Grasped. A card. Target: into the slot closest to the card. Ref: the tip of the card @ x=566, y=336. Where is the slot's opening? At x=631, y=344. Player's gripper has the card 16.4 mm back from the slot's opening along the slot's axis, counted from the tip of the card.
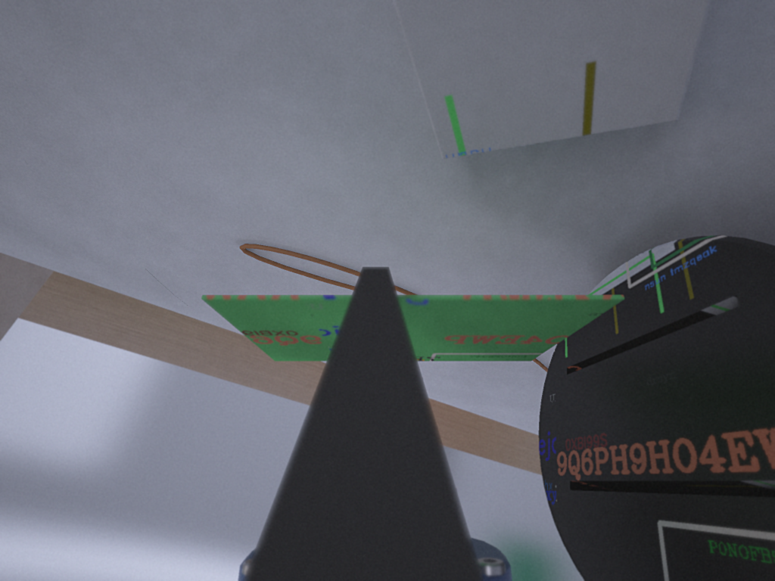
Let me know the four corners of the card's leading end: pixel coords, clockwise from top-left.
x=532, y=357, x=620, y=297, x=621, y=301, x=533, y=360
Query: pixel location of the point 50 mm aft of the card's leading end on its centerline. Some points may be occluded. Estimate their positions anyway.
x=380, y=336
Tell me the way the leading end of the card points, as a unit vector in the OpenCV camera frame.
[1.00, 0.00, 0.00]
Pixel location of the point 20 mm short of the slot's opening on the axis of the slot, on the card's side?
x=562, y=324
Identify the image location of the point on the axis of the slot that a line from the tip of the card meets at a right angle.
x=574, y=328
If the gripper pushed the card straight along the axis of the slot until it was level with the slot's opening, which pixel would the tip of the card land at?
x=621, y=352
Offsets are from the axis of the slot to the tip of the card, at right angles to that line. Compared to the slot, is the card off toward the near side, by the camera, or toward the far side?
Toward the far side, 2.5 mm.
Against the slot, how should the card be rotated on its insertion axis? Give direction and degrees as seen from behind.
Anticlockwise 4.2°
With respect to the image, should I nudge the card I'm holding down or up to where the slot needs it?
up
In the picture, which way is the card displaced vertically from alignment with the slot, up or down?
Down
